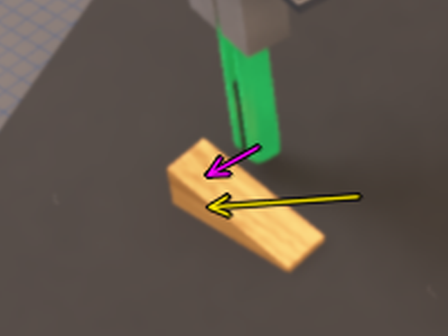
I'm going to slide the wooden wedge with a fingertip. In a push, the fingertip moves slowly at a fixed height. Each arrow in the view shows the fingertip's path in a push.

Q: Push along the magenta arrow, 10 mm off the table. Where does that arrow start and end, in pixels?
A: From [257, 147] to [208, 174]

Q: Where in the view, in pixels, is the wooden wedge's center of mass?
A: [231, 201]

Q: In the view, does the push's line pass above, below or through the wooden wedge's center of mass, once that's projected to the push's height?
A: Above it

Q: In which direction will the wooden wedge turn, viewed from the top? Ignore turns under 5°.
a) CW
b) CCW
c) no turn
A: b
